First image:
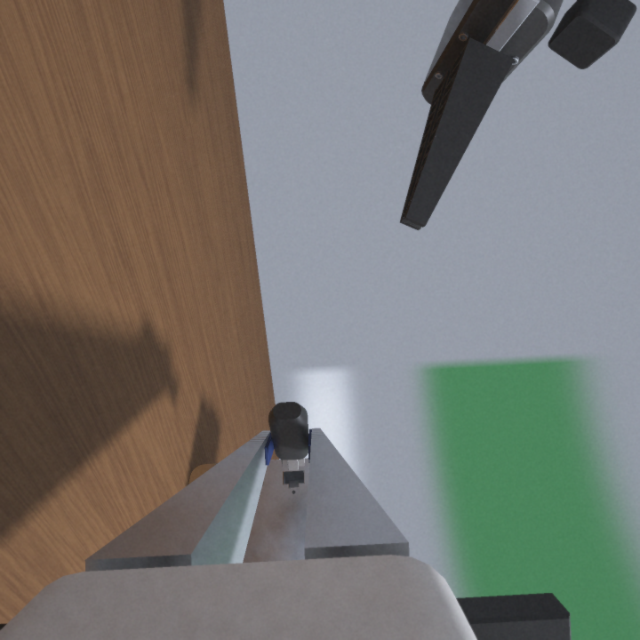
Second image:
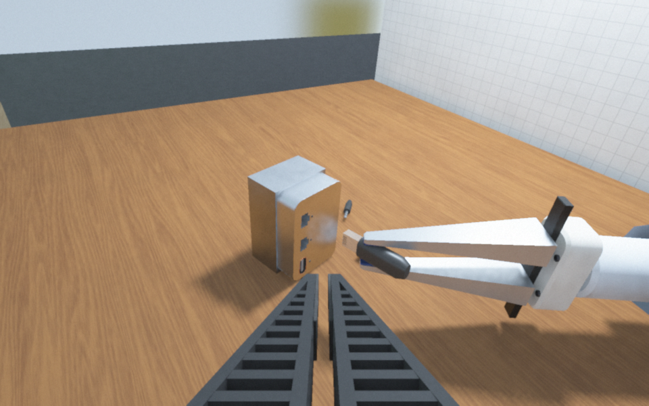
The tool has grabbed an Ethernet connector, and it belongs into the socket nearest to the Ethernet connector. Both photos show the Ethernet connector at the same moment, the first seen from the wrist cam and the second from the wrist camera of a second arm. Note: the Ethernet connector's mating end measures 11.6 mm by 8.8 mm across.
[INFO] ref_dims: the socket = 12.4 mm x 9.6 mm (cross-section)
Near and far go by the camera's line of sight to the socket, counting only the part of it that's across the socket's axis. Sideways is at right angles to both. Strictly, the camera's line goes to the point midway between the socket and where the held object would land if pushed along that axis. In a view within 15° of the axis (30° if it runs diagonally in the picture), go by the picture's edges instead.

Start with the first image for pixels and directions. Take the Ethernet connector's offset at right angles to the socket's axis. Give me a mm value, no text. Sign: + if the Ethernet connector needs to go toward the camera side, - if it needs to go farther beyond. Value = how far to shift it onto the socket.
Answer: -5
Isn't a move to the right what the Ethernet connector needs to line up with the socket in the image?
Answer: No
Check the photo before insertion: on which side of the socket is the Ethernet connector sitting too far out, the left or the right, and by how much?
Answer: The right, 2 mm
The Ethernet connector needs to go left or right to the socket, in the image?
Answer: Left
